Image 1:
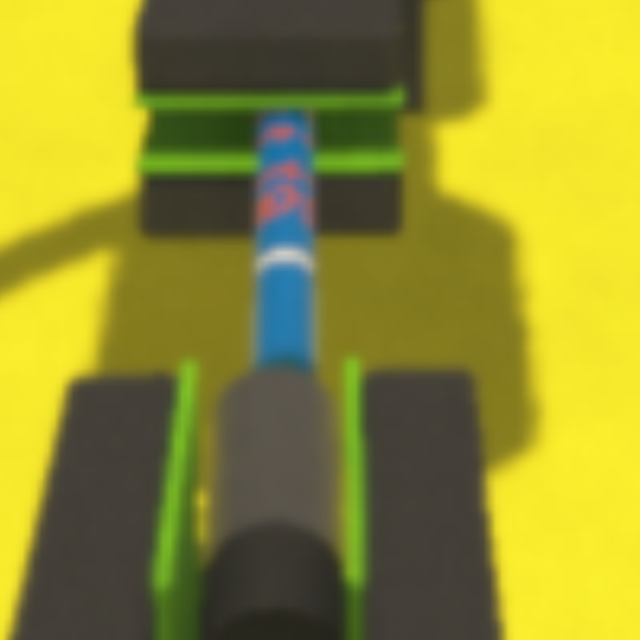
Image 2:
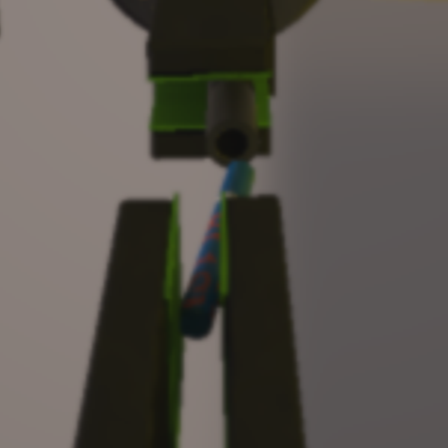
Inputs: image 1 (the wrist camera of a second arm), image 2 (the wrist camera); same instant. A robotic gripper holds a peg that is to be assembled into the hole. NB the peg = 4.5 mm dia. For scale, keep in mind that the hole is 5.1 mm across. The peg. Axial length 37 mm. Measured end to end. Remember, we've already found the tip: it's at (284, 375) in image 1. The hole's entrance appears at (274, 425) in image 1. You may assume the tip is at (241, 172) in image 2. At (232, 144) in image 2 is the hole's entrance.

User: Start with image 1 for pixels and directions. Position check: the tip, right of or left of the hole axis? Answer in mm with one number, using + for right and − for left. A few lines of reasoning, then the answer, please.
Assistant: Tip at (284, 375), hole at (274, 425)
Gap along the axis ≈ 8.3 mm
Pushed straight in, it lands at (284, 443)
Its miss has a component of 10.1 px right
Scale that way ≈ 15.07 px/mm
Offset = 10.1 / 15.07 = 0.7 mm
Final answer: 0.7
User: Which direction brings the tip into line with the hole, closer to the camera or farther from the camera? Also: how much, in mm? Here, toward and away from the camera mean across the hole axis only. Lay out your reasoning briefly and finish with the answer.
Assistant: Image 1: tip at (284, 375), hole at (274, 425)
Image 2: tip at (241, 172), hole at (232, 144)
Let g be the gap along the axis, d the offset away from image 1's camera, and s the offset to the right in image 1
s ≈ 0.7 mm
In image 1 it looks 3.3 mm out along the axis: 0.54 g - 0.84 d = 3.3
In image 2 it looks 1.4 mm across the axis (right is positive): 1.0 d + 0.02 s = 1.4
Solving: g = 8.3 mm, d = 1.4 mm
Final answer: 1.4 mm closer
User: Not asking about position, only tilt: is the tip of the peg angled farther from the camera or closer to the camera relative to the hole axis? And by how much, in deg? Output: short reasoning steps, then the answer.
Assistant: Tip at (284, 375)
30 mm back along its center line: (285, 128)
If it were straight, that would be at (283, 182)
The difference has a component of 56.1 px closer to the camera
At about 10.96 px/mm, that's 56.1 / 10.96 = 5.1 mm
Its tail end leans asin(5.1 / 30) = 10° that way, so its tip points farther from the camera
Final answer: 10° farther
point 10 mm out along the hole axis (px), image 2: (232, 174)
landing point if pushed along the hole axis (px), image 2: (240, 147)
